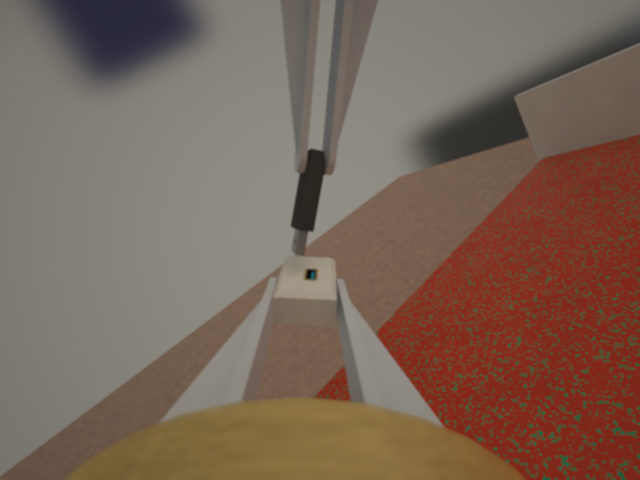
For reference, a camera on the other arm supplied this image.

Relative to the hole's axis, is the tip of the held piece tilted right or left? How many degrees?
left, 9°
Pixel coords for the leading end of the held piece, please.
(297, 253)
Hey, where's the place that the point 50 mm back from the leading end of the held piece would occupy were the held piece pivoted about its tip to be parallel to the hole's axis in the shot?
(298, 148)
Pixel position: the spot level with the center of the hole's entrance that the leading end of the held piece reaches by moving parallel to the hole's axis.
(297, 272)
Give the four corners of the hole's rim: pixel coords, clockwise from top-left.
(306, 269), (316, 269), (315, 280), (305, 279)
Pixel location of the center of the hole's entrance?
(311, 274)
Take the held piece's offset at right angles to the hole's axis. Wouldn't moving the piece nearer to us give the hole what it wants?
Yes
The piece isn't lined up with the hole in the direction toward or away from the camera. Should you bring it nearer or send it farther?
Nearer
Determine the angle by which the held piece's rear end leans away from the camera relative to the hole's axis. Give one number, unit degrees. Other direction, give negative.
14
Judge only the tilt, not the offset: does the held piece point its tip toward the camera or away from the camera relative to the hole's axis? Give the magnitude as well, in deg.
toward, 14°
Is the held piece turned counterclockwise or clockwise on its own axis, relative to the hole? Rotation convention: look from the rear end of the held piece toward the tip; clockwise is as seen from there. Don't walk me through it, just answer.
counterclockwise
